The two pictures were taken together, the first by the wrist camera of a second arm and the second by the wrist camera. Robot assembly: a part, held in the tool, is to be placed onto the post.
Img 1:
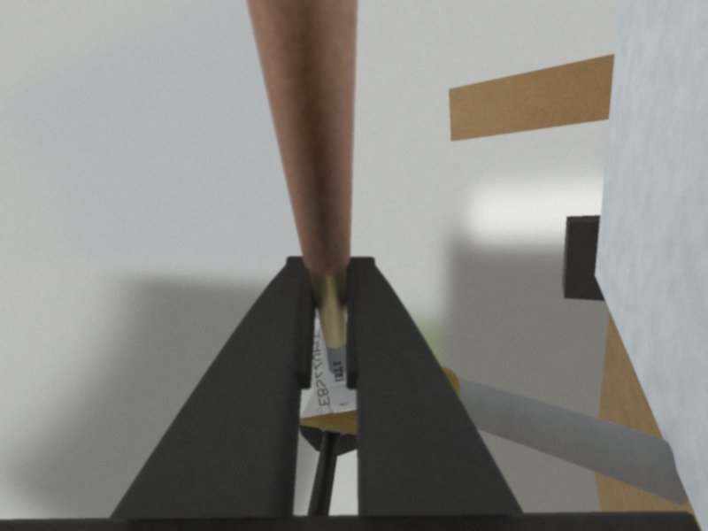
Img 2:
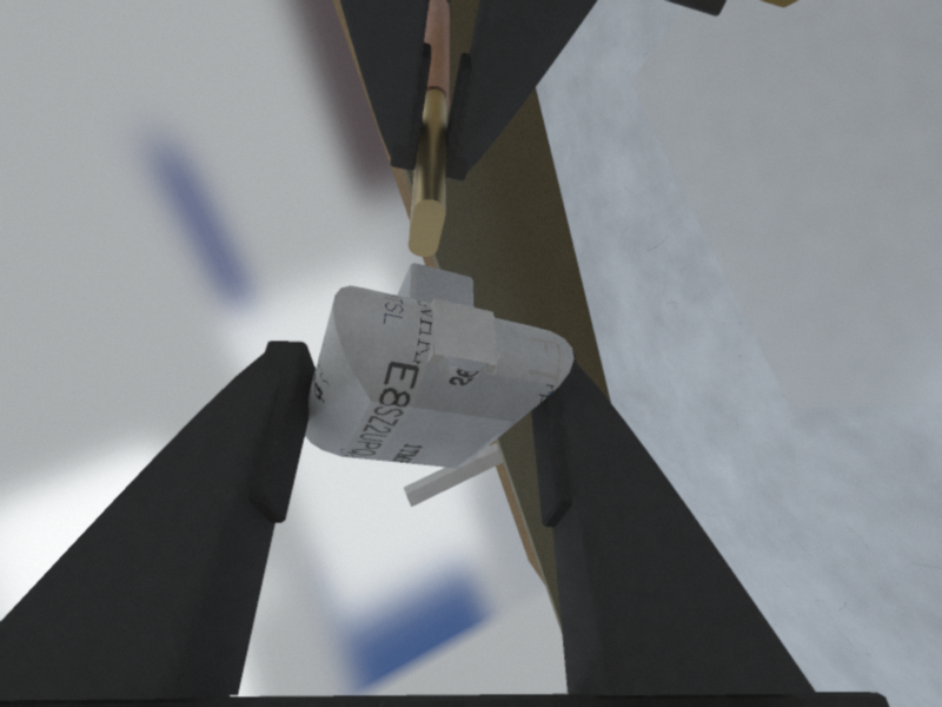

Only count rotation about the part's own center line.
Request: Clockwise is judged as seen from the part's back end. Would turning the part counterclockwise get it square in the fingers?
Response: yes
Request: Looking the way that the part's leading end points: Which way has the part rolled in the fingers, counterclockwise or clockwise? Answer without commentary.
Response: clockwise
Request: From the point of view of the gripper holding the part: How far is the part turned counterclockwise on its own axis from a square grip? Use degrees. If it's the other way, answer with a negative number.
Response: -19
